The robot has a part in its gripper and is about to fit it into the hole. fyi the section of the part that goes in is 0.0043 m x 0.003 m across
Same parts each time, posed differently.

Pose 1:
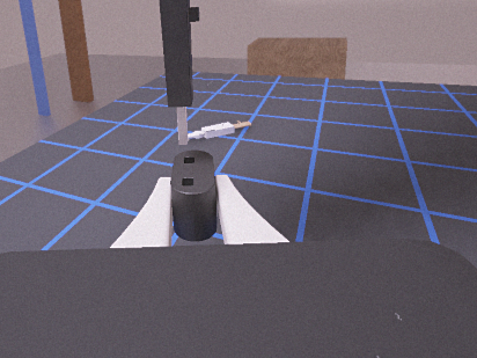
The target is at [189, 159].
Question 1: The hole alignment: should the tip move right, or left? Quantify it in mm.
right, 2 mm
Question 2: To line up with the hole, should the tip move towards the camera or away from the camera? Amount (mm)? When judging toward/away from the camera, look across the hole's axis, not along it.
0 mm

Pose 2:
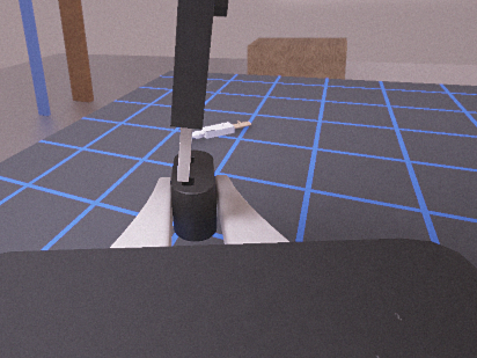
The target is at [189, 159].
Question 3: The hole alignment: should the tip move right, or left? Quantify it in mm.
right, 2 mm
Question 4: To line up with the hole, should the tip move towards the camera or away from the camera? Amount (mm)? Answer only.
away, 33 mm

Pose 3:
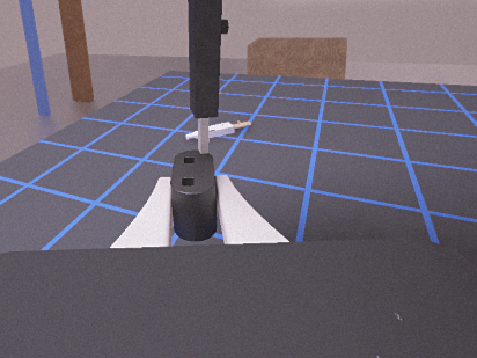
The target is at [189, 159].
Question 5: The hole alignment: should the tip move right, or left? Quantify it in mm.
left, 5 mm
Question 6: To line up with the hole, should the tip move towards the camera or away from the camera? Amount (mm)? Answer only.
towards, 1 mm

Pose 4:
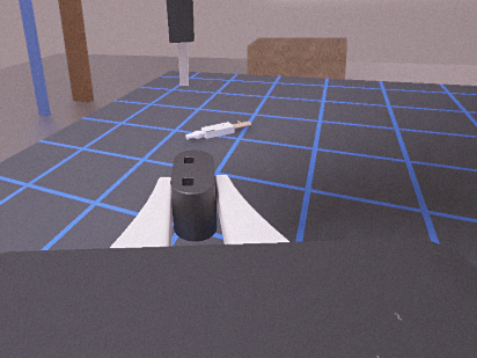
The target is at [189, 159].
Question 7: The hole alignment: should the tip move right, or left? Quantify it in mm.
0 mm
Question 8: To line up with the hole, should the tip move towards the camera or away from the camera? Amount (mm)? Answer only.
0 mm

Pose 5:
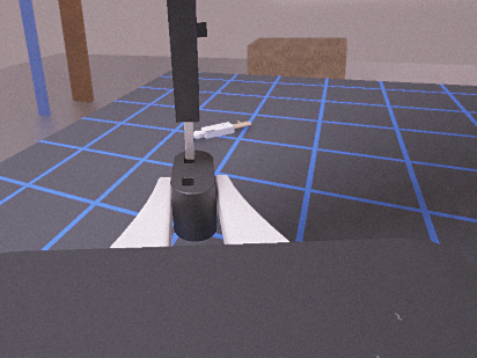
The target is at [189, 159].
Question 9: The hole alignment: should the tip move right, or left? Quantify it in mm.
left, 1 mm
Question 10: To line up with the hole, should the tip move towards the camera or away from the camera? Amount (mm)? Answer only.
away, 2 mm

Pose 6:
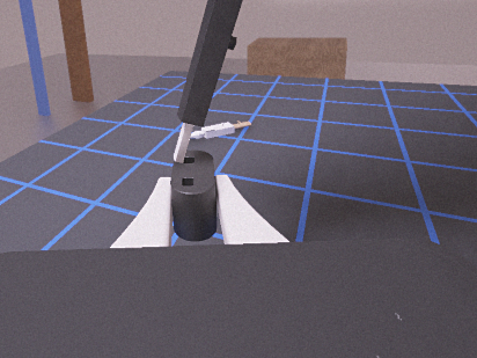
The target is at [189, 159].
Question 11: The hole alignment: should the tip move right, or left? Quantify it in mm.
right, 4 mm
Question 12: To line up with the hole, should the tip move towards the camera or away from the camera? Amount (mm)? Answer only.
away, 2 mm

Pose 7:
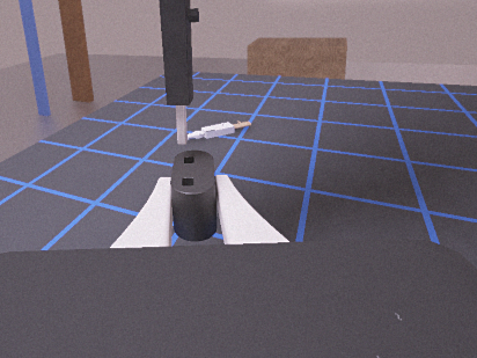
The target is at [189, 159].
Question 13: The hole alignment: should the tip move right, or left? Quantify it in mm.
right, 2 mm
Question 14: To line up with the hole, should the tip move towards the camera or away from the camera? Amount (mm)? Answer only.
towards, 1 mm

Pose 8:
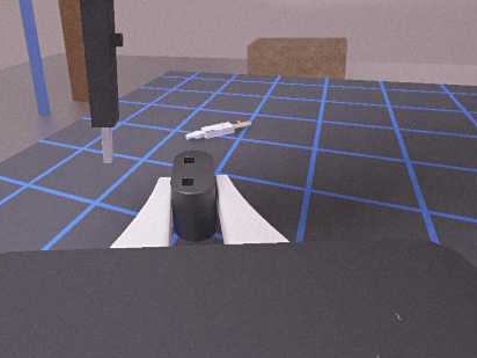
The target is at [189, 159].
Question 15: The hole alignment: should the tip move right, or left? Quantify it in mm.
right, 30 mm
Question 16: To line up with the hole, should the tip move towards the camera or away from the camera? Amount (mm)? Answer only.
towards, 6 mm
